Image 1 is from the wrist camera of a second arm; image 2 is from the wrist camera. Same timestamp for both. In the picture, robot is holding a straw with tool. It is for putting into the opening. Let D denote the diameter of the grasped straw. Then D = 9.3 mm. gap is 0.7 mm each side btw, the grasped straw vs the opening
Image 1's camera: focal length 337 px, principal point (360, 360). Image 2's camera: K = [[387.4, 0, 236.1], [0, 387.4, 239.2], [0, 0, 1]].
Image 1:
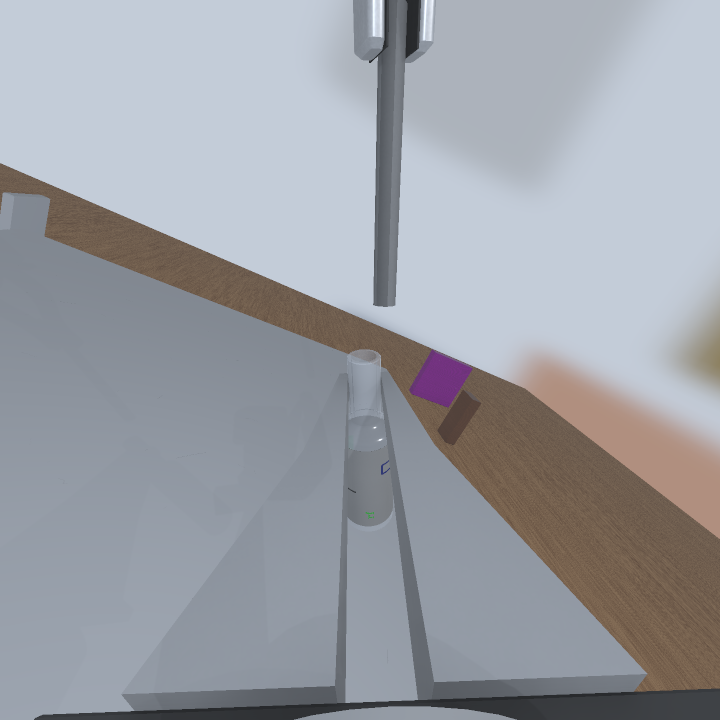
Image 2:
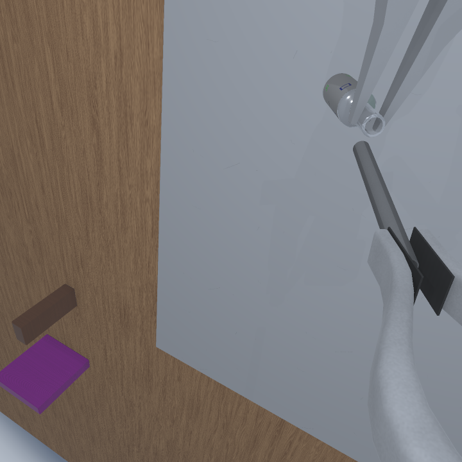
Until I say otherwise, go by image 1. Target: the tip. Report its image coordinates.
(384, 304)

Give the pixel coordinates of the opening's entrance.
(363, 356)

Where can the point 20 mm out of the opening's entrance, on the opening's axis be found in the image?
(362, 310)

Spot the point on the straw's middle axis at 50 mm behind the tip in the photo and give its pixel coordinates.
(388, 170)

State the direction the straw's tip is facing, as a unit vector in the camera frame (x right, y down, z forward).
[-0.01, 0.95, 0.33]

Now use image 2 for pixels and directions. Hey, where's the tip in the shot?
(361, 148)

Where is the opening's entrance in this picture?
(373, 126)

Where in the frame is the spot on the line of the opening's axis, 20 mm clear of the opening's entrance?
(384, 137)

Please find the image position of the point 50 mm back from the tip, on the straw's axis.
(379, 197)

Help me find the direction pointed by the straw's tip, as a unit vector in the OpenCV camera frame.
[0.06, -0.65, 0.76]

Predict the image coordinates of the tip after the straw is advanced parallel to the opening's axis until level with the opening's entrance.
(352, 137)

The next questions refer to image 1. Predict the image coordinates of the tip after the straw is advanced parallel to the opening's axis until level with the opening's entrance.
(384, 345)

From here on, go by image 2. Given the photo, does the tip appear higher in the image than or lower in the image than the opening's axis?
lower

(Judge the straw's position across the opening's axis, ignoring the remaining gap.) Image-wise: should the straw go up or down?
Up

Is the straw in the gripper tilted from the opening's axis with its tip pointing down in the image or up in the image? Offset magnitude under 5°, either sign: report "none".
up

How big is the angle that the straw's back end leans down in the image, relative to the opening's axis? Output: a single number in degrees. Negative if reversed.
+6.8

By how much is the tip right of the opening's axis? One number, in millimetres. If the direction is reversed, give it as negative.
-11.9

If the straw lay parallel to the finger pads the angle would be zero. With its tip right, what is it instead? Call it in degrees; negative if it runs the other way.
+4.3

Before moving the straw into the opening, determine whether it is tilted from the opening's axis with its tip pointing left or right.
right

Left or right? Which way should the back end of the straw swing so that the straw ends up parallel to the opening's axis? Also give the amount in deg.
right, 4.4°
